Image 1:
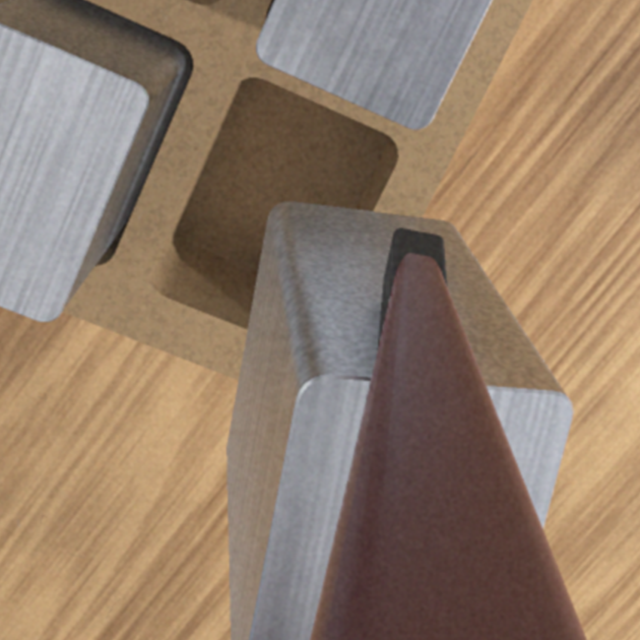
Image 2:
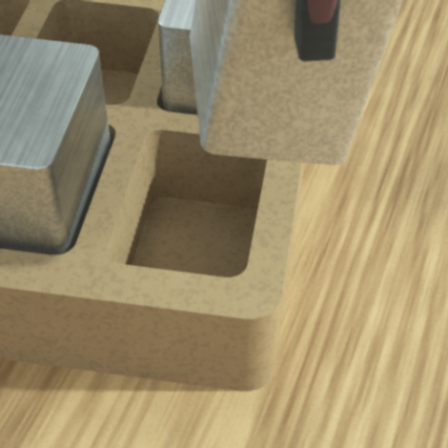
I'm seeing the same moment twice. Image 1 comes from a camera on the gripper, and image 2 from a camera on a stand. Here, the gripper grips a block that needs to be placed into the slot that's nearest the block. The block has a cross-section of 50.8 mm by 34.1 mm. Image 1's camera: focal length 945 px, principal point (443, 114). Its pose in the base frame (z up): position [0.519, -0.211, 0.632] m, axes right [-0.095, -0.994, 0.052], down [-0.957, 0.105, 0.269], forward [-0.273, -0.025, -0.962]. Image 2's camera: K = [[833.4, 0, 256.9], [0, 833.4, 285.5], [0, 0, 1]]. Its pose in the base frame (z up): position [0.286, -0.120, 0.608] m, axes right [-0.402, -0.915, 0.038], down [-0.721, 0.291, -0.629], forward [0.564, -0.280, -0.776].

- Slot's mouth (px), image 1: (273, 216)
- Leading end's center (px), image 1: (342, 342)
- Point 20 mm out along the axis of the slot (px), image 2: (190, 144)
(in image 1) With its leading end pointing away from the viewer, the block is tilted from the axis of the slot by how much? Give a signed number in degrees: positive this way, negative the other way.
3.0
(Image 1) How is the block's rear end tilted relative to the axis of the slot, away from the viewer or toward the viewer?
Toward
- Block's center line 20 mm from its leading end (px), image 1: (358, 402)
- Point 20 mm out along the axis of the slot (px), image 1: (261, 254)
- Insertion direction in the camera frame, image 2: [-0.04, 0.63, 0.78]
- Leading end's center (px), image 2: (263, 94)
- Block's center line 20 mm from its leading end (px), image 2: (281, 22)
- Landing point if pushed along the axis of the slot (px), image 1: (351, 252)
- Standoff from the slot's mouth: 39.5 mm
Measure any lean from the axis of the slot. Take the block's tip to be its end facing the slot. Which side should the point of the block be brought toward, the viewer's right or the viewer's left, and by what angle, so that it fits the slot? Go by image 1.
The viewer's right, 9.8°
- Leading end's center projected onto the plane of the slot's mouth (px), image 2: (257, 207)
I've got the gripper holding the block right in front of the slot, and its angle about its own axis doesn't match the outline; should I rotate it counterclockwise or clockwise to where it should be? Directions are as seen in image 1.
Rotate it 13.6° clockwise.
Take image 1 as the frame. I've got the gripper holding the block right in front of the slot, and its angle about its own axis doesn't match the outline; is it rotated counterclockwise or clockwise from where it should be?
It's rotated 13.6° counterclockwise from where it should be.
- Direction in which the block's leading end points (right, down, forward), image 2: [-0.20, 0.67, 0.72]
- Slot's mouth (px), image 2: (192, 198)
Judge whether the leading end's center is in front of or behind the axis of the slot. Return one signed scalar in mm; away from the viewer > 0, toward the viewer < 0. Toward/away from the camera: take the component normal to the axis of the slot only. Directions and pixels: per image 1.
4.8
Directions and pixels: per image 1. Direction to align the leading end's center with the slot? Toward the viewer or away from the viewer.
Toward
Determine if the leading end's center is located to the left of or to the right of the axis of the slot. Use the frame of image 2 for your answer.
Right
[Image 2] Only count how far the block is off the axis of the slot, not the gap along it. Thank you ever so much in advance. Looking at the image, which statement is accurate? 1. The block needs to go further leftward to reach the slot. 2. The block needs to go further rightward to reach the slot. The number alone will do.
1
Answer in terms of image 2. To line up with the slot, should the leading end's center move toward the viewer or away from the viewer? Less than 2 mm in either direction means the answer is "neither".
Away
